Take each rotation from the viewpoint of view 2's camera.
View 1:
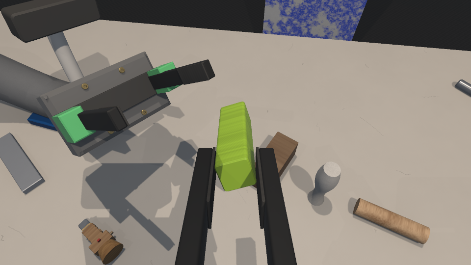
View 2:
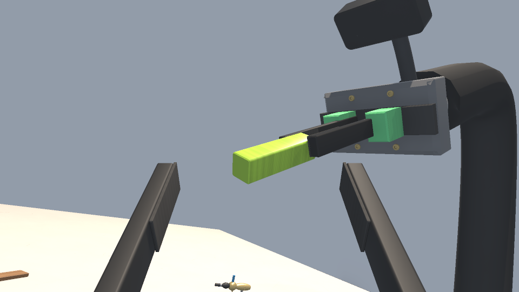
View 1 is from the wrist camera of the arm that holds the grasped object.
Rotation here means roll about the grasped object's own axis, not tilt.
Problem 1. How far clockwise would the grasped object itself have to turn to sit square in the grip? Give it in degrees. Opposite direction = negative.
-18
